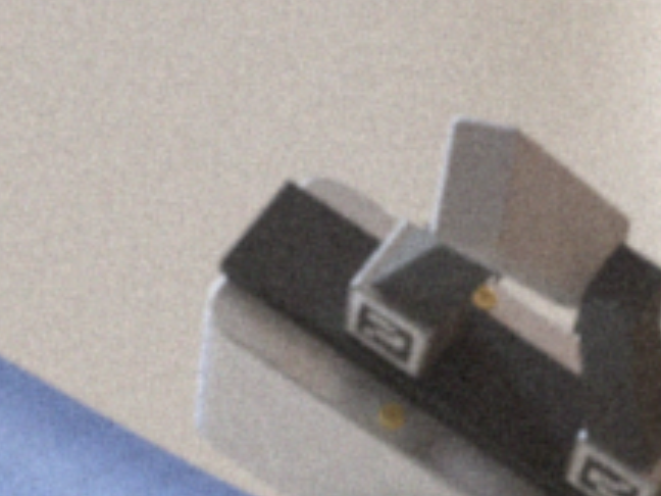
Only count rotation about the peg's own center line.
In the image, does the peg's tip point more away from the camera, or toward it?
Toward
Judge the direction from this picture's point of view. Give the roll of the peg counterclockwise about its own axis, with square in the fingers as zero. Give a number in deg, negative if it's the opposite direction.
23
